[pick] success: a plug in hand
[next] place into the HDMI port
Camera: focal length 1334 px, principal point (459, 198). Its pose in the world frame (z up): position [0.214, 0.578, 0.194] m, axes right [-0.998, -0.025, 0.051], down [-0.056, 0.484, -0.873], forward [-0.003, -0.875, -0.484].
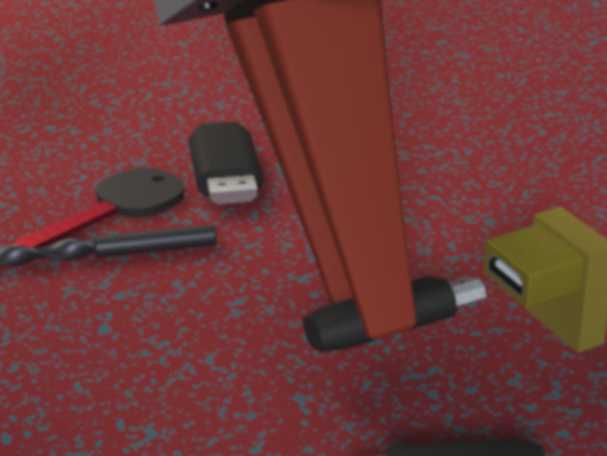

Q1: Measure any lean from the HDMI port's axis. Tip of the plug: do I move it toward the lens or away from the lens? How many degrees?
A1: Away from the lens, 10.4°
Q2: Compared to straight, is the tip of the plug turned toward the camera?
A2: Yes
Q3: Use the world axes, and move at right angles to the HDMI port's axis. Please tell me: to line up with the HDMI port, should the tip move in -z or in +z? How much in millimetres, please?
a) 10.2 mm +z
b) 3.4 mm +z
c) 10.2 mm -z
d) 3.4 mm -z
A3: b
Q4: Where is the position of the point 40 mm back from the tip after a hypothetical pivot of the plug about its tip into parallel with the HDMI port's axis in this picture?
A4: (336, 329)
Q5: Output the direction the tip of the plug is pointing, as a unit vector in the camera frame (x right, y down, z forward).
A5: [0.91, -0.25, 0.34]
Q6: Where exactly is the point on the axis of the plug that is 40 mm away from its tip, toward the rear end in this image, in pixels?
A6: (327, 329)
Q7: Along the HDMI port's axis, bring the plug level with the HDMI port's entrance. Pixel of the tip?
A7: (496, 278)
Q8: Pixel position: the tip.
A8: (474, 285)
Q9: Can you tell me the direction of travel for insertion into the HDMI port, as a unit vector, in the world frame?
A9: [-0.82, -0.57, 0.00]
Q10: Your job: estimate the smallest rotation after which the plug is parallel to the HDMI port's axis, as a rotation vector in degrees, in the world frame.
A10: [3, -5, 9]
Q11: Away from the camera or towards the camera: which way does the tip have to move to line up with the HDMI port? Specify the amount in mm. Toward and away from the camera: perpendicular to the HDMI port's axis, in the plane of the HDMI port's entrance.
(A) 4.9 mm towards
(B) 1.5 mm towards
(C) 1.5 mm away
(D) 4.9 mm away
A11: A
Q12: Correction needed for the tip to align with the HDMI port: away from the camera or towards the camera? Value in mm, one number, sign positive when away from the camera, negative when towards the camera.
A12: -4.9
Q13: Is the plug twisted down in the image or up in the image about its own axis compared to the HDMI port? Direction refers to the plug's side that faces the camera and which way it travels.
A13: Up
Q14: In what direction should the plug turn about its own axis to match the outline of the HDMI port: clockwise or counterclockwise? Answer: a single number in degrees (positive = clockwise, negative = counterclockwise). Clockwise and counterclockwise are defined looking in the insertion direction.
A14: 27.6
